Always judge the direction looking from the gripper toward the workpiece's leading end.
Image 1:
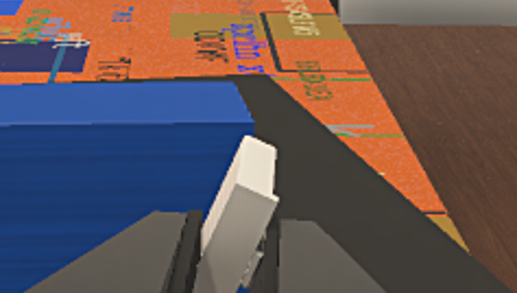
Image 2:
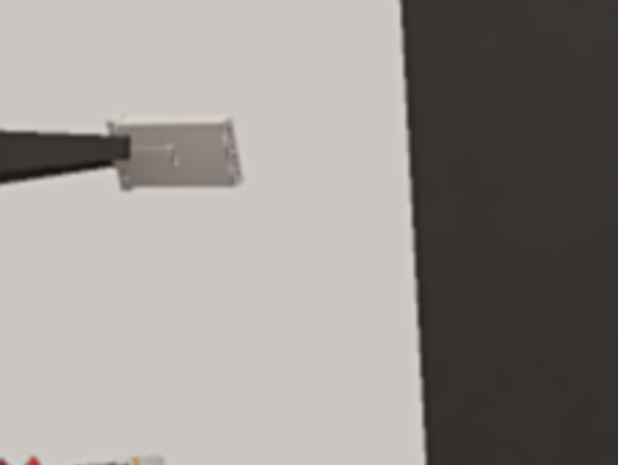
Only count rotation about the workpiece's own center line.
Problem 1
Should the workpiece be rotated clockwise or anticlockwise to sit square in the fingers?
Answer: Anticlockwise
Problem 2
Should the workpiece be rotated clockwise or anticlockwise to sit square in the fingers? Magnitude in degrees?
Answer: Anticlockwise, 21°
